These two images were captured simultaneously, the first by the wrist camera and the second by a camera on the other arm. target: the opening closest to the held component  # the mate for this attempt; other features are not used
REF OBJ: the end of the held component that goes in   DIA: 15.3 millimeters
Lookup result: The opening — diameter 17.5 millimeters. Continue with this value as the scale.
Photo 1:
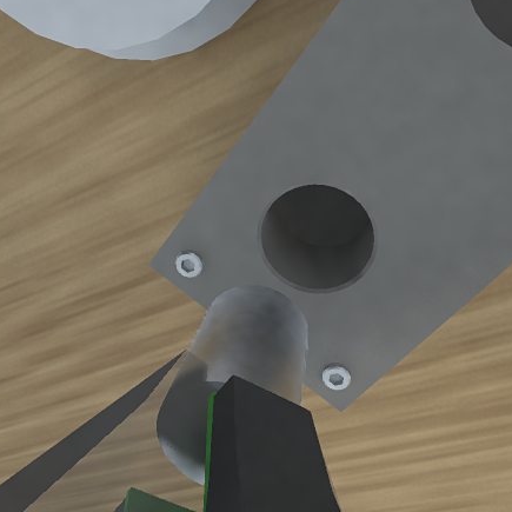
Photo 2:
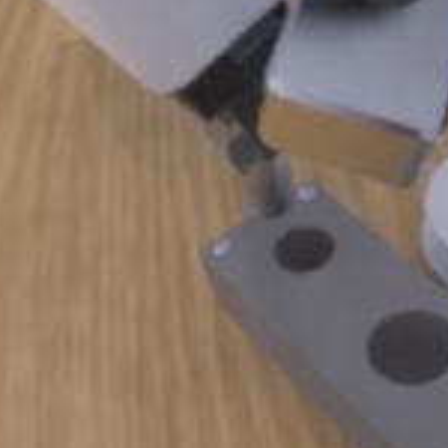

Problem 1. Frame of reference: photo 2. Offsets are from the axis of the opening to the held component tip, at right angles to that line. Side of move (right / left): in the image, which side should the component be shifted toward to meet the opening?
Right

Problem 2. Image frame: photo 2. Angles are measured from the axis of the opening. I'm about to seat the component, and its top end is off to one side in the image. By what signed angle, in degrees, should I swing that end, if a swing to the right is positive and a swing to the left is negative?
2°

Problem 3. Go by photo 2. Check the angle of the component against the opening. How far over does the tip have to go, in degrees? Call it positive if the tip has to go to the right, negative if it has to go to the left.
-2°

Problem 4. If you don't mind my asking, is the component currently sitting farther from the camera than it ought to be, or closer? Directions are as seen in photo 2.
farther

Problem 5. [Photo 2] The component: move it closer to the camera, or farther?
Closer

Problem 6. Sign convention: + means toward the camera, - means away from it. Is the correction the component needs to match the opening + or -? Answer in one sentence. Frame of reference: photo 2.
The correction is +.
